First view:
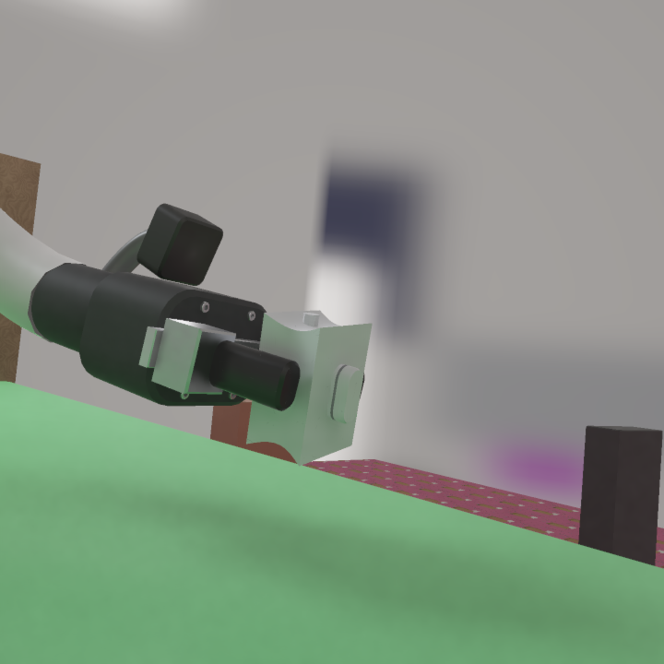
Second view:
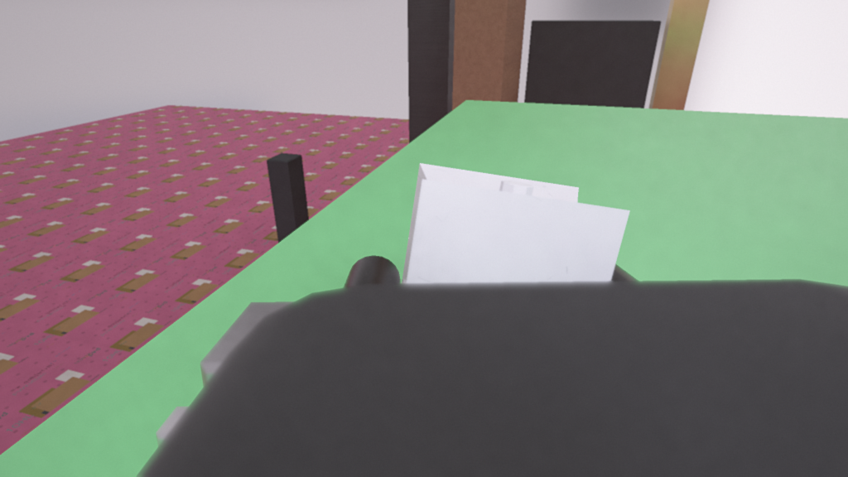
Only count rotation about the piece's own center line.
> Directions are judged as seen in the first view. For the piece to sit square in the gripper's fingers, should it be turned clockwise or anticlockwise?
clockwise

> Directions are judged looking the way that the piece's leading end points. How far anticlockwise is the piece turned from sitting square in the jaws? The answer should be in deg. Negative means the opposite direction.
-9

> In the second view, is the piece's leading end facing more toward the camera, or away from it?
away

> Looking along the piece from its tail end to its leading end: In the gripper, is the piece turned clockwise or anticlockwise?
clockwise

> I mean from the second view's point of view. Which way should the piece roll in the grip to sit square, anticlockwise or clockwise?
anticlockwise
